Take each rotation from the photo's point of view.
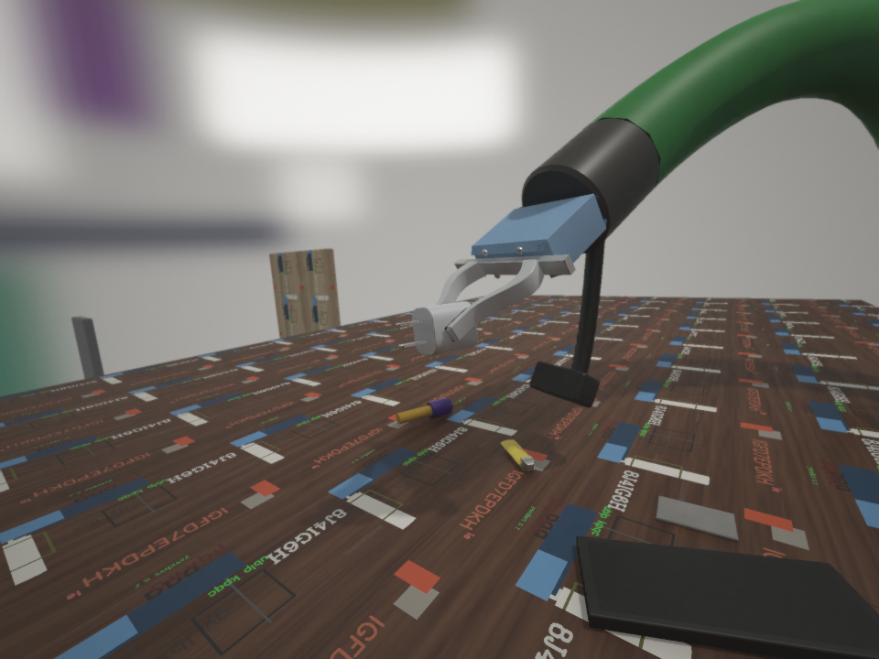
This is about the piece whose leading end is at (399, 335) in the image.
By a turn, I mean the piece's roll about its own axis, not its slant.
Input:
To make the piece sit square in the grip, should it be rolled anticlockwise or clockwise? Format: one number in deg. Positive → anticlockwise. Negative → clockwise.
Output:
-8
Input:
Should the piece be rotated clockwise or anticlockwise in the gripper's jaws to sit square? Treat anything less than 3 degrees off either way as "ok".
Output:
clockwise
